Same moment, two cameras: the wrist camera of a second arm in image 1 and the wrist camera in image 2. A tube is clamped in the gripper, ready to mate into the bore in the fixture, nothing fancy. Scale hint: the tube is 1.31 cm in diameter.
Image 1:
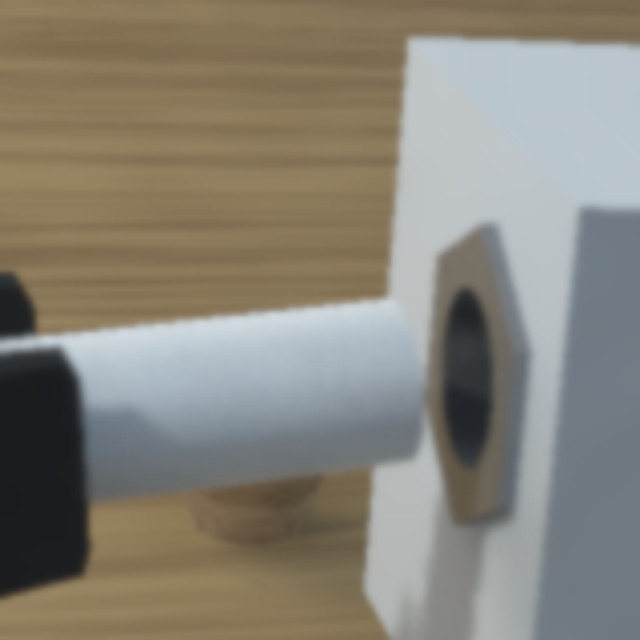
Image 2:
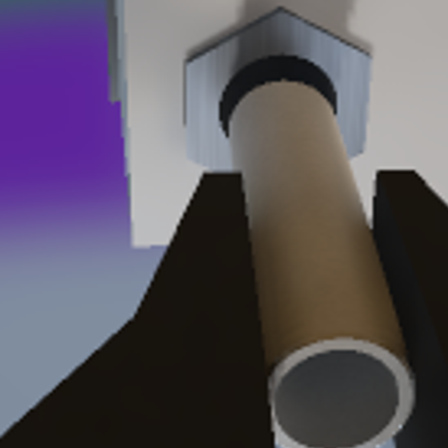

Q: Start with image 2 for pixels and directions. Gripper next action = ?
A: Swing the tube's back end 2 degrees to the right and 6 degrees away from the viewer, pivoting on its tip. Then slide it straight in.
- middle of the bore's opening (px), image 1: (466, 378)
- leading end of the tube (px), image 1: (398, 381)
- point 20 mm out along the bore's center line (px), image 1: (217, 381)
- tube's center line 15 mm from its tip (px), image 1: (211, 403)
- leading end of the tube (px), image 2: (282, 131)
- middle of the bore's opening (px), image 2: (278, 109)
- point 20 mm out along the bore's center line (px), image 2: (306, 194)
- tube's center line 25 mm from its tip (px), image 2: (303, 233)
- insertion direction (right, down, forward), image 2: [-0.05, -0.56, 0.82]
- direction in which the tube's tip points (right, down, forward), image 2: [0.02, -0.49, 0.87]
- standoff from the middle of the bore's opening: 5.7 mm
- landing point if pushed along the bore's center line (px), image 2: (275, 109)
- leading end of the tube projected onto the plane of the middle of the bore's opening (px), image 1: (467, 380)
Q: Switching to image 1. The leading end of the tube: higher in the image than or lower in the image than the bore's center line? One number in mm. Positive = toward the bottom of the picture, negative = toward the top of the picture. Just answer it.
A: 0.1
